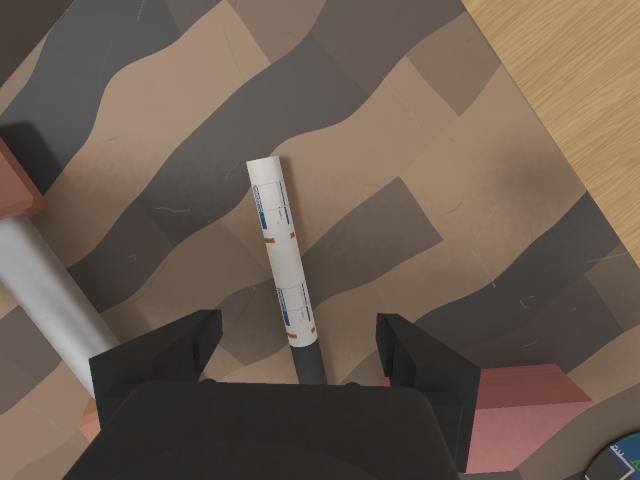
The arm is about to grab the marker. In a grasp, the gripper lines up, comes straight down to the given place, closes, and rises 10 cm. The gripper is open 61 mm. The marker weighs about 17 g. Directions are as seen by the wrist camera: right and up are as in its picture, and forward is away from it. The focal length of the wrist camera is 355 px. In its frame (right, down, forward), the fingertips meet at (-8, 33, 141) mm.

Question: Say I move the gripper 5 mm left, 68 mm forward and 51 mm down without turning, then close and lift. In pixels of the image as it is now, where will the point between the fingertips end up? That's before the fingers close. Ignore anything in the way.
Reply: (297, 382)

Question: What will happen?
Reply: It's held firmly, and lifts cleanly.

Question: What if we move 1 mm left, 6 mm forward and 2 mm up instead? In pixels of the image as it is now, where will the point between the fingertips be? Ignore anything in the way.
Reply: (297, 316)

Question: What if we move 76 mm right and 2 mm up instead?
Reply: (491, 318)

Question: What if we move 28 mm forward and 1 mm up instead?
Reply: (302, 306)

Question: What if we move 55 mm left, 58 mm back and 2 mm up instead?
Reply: (47, 372)

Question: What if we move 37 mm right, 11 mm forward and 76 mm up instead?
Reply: (387, 140)

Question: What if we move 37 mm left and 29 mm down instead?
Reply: (206, 396)
